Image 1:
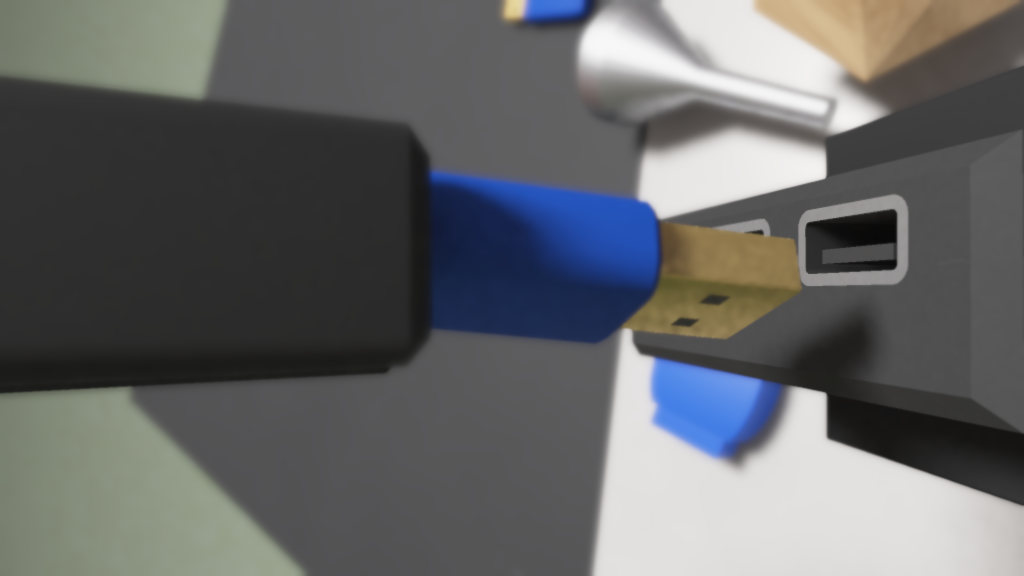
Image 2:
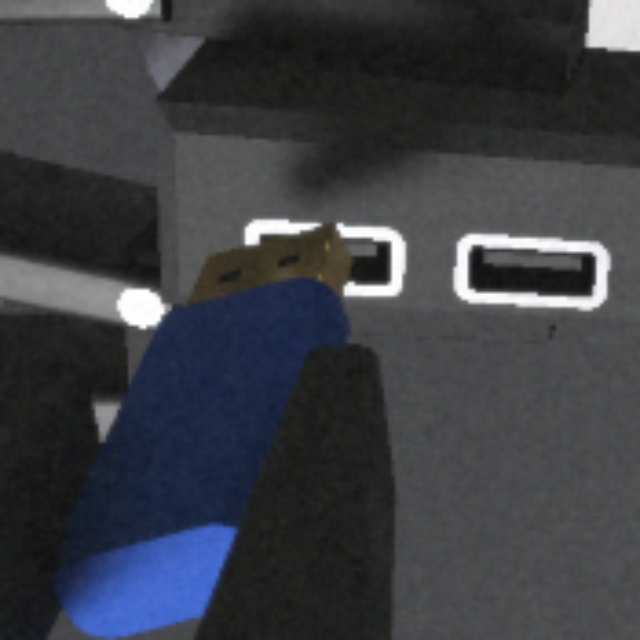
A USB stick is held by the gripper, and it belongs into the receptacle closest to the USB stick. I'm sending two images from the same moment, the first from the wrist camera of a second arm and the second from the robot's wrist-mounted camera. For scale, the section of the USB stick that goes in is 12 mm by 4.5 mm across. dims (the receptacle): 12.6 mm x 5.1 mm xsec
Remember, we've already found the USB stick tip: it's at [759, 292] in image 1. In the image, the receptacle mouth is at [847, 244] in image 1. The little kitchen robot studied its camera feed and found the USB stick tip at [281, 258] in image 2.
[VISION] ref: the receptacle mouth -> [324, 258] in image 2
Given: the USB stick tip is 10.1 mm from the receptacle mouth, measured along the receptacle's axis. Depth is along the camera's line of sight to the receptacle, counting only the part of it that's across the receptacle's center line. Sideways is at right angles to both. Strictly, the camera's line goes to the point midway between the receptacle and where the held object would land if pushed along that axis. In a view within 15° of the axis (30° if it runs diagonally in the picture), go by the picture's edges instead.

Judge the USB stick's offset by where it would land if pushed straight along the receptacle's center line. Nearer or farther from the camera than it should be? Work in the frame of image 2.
nearer
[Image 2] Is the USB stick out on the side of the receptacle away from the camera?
No
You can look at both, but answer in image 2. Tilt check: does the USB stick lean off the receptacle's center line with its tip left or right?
Left
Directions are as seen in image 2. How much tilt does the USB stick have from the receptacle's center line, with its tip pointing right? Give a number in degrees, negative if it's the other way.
-3
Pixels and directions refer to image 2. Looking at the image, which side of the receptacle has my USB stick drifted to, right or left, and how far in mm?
Left, 4 mm
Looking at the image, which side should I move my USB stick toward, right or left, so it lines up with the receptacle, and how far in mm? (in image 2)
Right, 4 mm
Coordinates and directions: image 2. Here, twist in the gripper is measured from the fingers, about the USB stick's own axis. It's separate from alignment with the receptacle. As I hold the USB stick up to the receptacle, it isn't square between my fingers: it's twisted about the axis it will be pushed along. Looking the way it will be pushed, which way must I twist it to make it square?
Clockwise
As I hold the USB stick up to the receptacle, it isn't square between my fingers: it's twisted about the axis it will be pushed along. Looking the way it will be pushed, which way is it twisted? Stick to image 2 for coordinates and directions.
Counterclockwise
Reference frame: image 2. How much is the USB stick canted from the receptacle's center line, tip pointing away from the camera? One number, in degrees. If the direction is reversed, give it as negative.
-5
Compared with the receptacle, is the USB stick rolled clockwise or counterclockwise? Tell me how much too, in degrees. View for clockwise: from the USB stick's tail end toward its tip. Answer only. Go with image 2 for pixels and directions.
Counterclockwise, 21°
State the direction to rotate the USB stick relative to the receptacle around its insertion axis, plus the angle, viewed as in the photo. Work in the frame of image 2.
clockwise, 21°
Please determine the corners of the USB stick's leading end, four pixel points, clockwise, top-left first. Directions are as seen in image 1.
[722, 293], [796, 238], [804, 291], [727, 340]
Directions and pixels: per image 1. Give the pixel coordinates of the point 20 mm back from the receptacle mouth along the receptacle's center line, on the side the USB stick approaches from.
[639, 239]
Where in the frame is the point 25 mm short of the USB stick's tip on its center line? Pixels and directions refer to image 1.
[465, 259]
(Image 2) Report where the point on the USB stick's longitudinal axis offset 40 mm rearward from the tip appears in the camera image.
[178, 540]
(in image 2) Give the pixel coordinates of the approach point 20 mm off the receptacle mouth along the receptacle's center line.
[285, 352]
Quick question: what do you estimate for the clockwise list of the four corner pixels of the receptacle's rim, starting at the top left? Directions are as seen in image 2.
[257, 230], [391, 239], [390, 286], [257, 278]
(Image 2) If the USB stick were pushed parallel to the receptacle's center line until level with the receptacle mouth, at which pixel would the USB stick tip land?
[301, 215]
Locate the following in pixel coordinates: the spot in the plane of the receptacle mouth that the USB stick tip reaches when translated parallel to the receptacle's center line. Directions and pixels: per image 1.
[864, 293]
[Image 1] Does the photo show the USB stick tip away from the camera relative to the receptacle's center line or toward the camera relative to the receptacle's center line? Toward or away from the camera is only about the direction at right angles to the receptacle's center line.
Toward
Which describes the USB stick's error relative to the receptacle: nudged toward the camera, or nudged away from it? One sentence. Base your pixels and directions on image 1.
It's nudged toward the camera.
